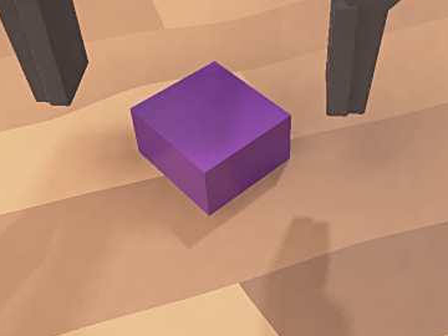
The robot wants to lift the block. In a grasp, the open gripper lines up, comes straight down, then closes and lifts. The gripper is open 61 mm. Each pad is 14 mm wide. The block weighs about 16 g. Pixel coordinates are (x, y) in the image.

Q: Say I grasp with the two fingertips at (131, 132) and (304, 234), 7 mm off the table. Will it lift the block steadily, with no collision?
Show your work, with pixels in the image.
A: Way in: clear.
The fingers overlap it by 11 mm from their tips.
Width at the pads: 32 mm
Once gripped, the pads press on it head-on.
Weight: about 16 g
Center of mass: (212, 134), 12 mm horizontally from the middle of where it's gripped
The pads can hold that.
Answer: Yes.
